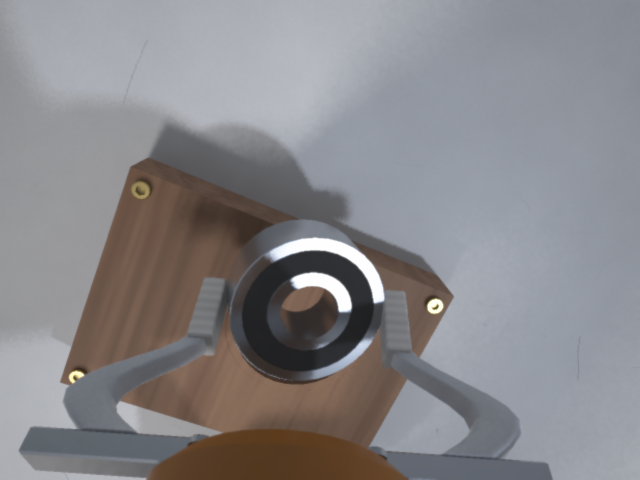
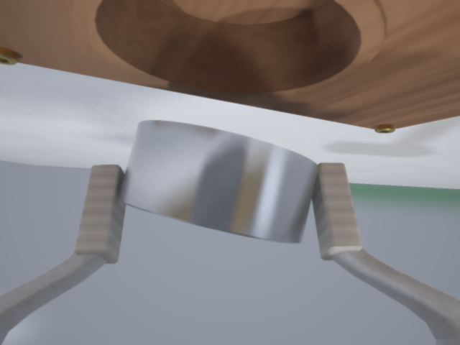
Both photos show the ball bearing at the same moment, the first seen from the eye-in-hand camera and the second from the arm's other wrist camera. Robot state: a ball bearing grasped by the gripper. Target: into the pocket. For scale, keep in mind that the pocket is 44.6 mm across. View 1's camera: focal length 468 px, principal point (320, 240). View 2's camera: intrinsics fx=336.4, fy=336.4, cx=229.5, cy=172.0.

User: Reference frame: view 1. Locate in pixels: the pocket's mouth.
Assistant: (298, 330)

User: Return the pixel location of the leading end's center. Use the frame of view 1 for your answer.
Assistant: (298, 287)

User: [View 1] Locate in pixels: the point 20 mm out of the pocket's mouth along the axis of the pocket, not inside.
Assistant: (299, 362)

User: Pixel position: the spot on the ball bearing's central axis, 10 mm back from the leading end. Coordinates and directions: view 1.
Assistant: (304, 301)

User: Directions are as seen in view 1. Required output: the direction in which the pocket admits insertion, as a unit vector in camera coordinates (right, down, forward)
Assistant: [-0.07, -0.31, 0.95]

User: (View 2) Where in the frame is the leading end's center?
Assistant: (227, 149)

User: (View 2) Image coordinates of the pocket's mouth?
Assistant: (228, 52)

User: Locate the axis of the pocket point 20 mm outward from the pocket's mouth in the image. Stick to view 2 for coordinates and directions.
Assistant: (219, 163)

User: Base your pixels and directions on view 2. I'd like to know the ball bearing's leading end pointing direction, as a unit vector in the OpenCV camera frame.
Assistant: [0.23, -0.97, 0.08]

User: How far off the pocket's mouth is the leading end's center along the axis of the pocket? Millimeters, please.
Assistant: 14 mm

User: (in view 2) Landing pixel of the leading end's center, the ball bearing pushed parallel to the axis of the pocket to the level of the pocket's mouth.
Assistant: (232, 93)

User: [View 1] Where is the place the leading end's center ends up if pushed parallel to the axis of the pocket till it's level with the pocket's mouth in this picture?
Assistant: (297, 270)

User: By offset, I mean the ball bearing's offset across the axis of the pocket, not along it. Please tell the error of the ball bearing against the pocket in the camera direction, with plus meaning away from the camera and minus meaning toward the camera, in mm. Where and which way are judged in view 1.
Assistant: -23 mm

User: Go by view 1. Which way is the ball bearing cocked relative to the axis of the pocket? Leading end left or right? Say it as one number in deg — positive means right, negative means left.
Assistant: -9

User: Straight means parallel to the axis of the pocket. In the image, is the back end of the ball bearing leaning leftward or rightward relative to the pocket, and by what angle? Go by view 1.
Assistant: Rightward, 9°

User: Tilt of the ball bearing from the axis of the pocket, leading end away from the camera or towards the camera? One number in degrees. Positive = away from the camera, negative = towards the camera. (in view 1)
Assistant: -1

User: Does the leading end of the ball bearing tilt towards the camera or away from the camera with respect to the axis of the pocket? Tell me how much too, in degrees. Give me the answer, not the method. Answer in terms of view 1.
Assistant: 1° towards

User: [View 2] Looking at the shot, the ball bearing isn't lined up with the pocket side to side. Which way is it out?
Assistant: Right

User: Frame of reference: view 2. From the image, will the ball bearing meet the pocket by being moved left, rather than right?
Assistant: Yes
